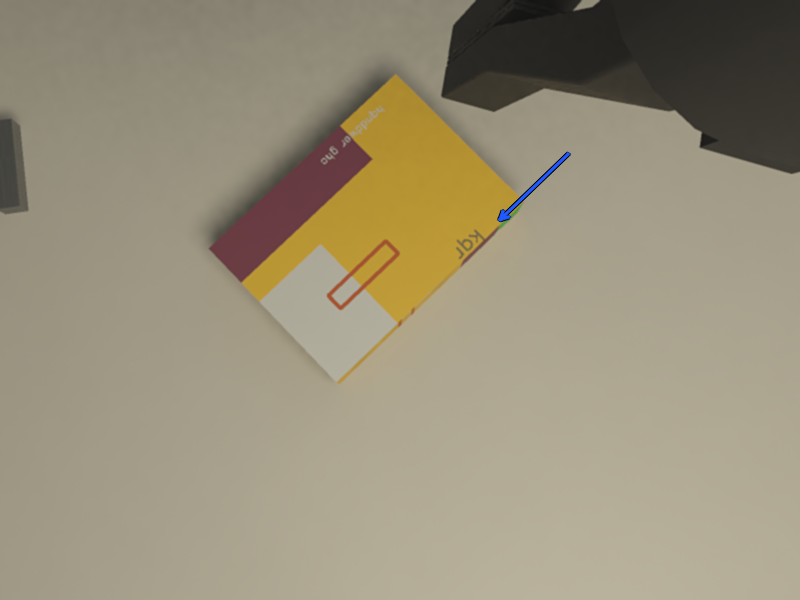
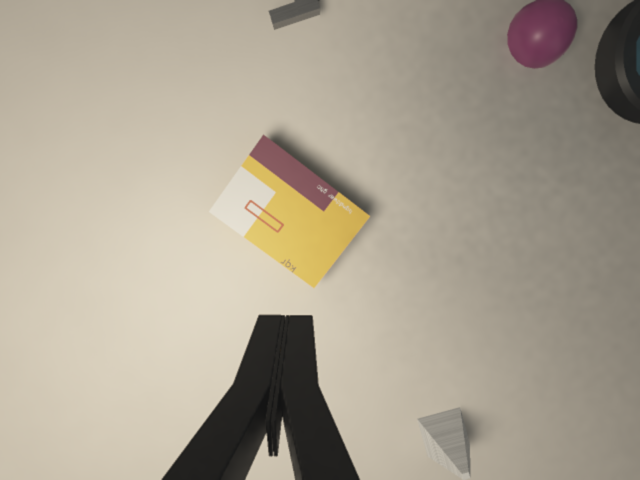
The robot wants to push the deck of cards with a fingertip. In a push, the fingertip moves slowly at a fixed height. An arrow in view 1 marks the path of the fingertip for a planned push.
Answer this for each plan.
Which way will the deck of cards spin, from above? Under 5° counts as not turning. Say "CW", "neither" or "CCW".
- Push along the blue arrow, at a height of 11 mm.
CW
